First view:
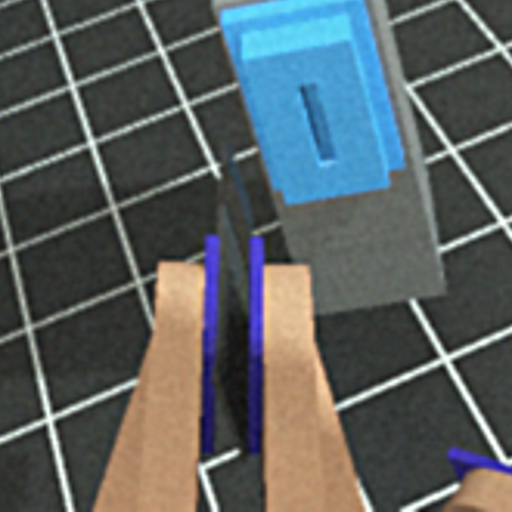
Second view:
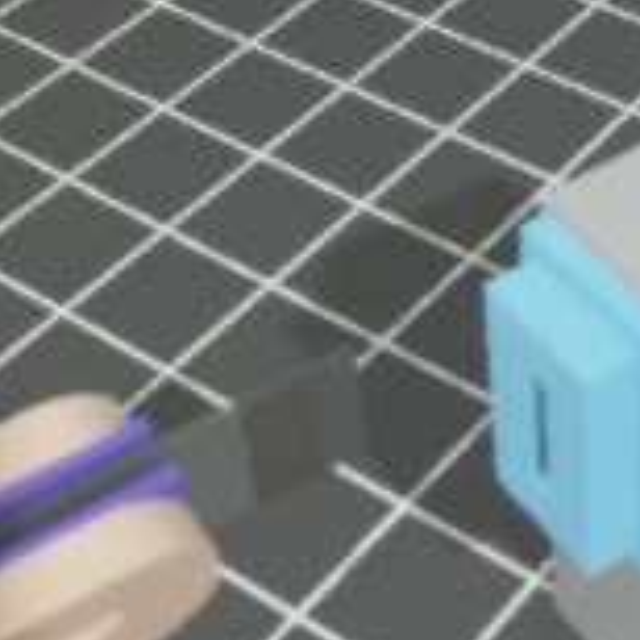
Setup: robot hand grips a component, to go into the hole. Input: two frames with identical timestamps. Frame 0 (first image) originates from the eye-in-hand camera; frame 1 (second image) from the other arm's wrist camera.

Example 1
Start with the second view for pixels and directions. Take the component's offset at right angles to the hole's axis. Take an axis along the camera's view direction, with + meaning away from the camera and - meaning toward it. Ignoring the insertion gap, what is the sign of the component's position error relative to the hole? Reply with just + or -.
+
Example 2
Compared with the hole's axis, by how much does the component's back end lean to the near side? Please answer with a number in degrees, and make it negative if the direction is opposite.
0.8
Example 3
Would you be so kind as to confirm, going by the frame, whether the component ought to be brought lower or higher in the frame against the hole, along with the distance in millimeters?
Lower, 9.6 mm
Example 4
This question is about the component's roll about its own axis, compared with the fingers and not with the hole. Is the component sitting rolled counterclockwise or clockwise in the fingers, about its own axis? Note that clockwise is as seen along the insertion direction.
counterclockwise
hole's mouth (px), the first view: [317, 125]
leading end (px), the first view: [236, 178]
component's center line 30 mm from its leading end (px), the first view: [231, 398]
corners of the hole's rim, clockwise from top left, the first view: [298, 87], [314, 85], [335, 161], [320, 164]
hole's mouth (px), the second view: [538, 434]
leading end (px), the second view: [357, 398]
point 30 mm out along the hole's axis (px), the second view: [210, 623]
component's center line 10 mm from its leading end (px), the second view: [247, 455]
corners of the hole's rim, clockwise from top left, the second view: [529, 376], [543, 389], [547, 490], [534, 477]
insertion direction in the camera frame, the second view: [0.80, -0.42, 0.44]
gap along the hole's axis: 11.1 mm
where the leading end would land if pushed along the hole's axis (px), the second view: [472, 336]
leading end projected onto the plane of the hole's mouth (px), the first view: [237, 113]
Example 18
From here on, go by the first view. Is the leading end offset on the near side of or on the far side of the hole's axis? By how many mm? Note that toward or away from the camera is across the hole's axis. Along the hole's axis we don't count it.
near side, 2.1 mm
